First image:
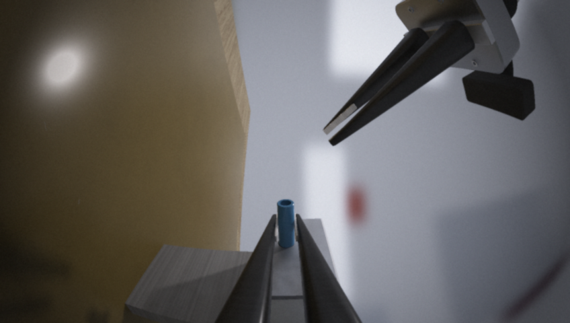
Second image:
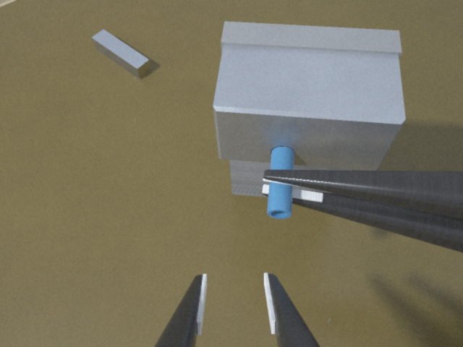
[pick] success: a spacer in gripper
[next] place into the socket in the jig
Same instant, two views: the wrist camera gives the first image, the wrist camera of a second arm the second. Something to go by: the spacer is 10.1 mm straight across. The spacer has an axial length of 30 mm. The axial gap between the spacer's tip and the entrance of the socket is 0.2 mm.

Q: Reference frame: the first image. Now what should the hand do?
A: It's lined up and straight, so push it straight in.
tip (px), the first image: x=286, y=242
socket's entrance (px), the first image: x=286, y=242
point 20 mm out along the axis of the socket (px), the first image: x=285, y=217
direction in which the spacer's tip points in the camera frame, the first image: [0.03, 0.95, 0.31]
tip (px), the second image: x=282, y=152
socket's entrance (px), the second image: x=282, y=152
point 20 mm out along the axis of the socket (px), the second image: x=280, y=192
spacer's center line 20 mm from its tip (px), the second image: x=280, y=192
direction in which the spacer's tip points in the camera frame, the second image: [0.11, -0.86, 0.49]
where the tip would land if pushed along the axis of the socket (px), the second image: x=282, y=152
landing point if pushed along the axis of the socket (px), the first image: x=286, y=242
